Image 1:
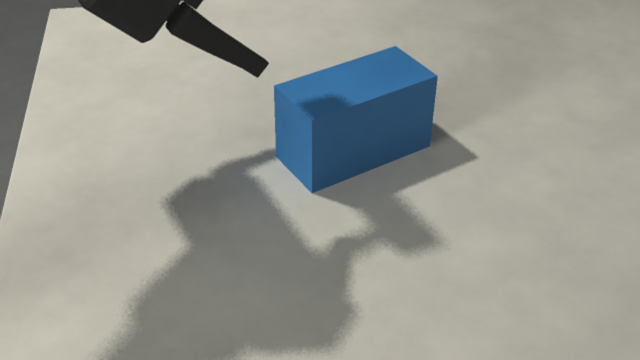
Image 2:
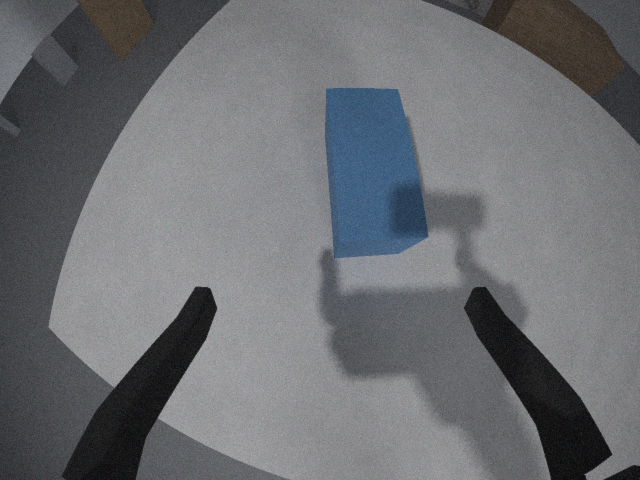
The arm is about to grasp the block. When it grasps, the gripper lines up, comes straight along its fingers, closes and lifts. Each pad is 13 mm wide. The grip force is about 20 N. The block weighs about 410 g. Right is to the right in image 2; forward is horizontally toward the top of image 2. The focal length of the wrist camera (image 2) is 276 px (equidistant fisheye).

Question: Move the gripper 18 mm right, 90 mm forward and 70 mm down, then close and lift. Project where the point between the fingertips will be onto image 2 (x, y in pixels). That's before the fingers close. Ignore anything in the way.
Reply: [359, 168]

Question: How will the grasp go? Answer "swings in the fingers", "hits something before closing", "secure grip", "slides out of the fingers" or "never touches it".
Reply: secure grip
